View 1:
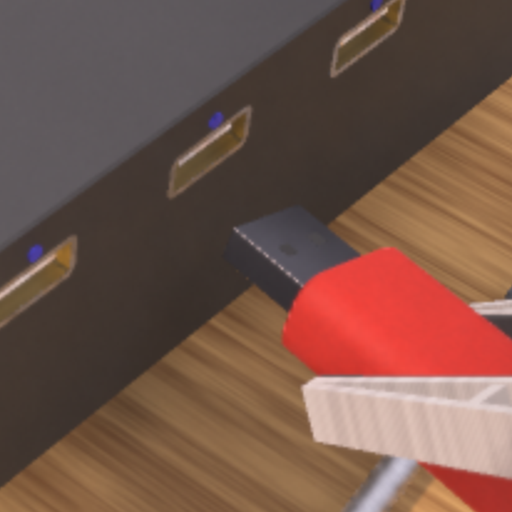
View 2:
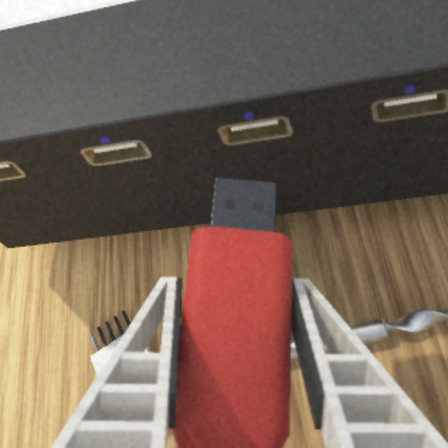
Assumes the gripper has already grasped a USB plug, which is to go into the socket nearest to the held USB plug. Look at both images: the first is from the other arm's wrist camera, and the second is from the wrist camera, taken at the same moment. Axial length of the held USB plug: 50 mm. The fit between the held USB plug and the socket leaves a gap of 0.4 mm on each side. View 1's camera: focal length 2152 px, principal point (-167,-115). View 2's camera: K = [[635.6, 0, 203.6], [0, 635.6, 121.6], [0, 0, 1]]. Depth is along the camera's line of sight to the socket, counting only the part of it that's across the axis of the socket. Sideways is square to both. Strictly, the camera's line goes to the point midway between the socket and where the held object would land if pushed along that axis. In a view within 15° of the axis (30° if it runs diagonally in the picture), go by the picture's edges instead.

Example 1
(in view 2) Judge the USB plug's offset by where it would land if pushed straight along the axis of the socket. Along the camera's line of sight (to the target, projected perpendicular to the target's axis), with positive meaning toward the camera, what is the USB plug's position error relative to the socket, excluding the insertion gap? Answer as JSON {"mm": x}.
{"mm": -3.3}
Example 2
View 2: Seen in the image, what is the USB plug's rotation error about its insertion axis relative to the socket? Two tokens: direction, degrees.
clockwise 18
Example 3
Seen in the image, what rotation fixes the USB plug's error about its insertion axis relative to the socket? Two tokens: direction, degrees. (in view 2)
anticlockwise 18
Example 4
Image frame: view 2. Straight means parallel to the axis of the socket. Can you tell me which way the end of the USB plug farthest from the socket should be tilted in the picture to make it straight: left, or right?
Right
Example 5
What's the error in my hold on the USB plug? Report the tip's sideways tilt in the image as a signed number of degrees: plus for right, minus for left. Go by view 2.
4°
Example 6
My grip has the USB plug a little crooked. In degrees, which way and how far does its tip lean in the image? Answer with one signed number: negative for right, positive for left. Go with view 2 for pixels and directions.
-4°
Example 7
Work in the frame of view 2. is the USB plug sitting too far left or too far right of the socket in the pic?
too far left
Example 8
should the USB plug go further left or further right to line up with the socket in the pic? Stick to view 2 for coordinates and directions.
further right
